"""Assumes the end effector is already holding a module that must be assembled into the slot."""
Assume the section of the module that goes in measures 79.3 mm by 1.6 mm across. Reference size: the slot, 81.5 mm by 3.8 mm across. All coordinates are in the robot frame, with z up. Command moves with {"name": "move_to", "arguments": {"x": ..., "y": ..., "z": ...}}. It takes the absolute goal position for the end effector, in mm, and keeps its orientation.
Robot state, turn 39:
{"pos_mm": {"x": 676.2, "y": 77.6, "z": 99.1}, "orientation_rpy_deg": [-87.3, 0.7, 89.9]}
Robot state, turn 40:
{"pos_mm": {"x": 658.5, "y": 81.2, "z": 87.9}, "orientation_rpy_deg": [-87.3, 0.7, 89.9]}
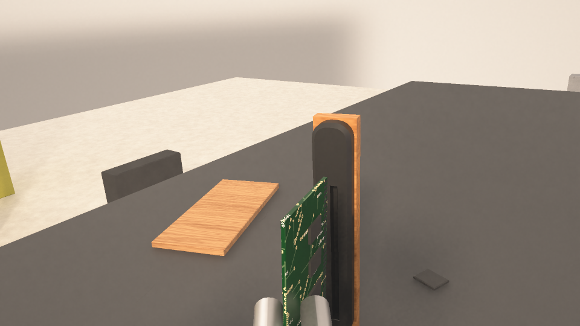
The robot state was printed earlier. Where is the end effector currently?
{"x": 658.5, "y": 81.2, "z": 87.9}

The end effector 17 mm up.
{"name": "move_to", "arguments": {"x": 658.5, "y": 81.2, "z": 104.9}}
